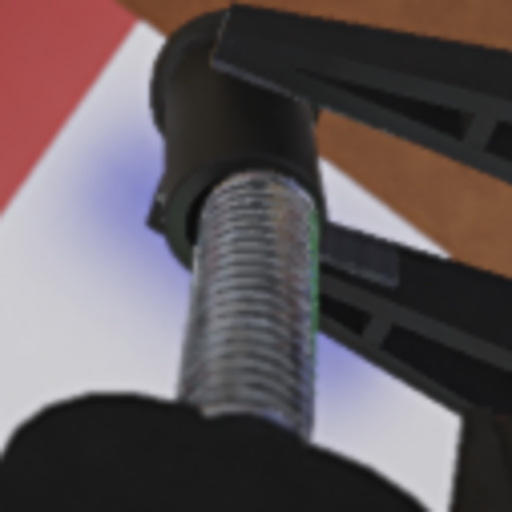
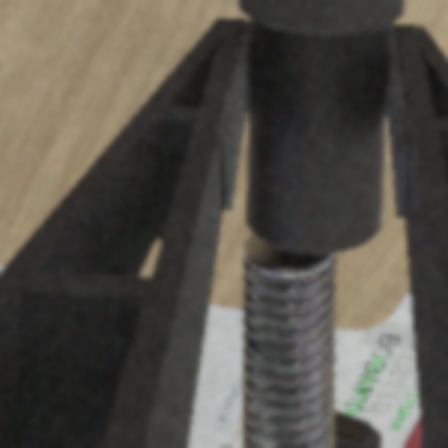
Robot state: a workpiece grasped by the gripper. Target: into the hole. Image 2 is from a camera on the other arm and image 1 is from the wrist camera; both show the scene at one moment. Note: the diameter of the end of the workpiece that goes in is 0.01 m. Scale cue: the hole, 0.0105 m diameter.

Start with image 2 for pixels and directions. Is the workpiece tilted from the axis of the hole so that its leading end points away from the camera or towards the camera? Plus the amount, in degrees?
5° towards

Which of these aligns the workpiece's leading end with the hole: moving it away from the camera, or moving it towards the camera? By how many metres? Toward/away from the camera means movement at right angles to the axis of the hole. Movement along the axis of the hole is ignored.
0.0002 m away

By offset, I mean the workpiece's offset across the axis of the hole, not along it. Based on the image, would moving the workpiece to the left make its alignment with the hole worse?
Yes
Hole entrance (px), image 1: (245, 225)
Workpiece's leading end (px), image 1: (259, 218)
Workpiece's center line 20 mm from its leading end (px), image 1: (247, 368)
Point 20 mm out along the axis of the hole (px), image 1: (256, 373)
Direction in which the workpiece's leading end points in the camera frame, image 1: [0.09, -0.46, 0.88]
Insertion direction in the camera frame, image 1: [0.00, -0.47, 0.88]
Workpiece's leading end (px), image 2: (289, 244)
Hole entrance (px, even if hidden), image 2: (313, 222)
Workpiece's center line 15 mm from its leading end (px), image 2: (288, 378)
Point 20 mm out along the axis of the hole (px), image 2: (306, 412)
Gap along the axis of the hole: 0.0023 m
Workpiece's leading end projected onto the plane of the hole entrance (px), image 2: (290, 222)
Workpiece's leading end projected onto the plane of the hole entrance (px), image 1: (258, 203)

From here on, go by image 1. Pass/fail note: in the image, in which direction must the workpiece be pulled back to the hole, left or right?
Left

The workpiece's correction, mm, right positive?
-1.2 mm
